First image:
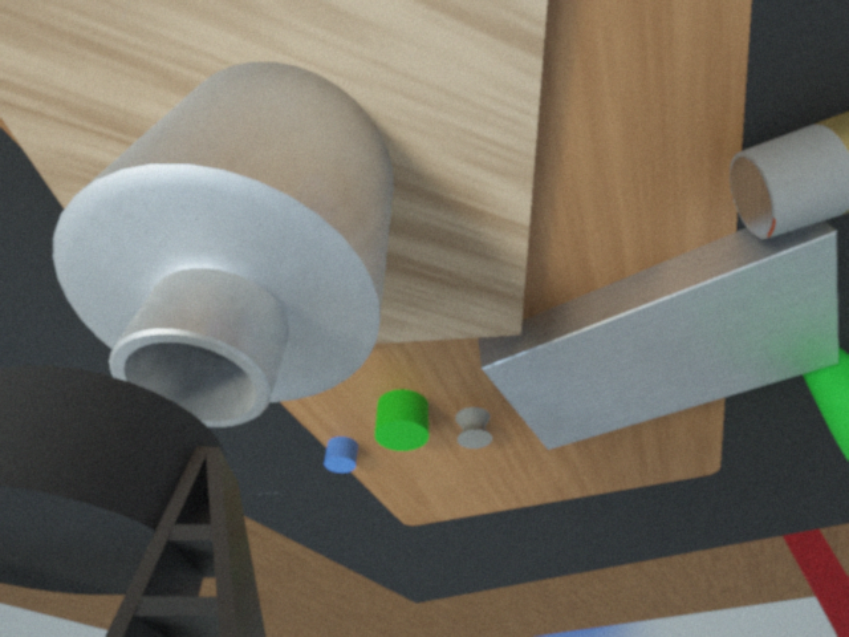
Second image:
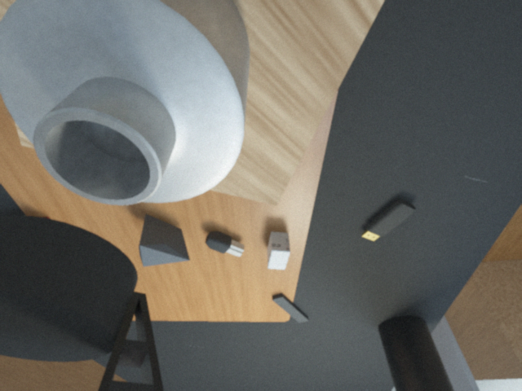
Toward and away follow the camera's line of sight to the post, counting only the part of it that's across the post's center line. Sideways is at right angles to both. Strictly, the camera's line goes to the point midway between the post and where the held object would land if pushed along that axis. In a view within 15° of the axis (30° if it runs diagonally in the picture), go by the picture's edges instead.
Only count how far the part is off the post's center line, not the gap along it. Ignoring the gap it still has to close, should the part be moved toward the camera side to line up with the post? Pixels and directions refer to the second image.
Yes
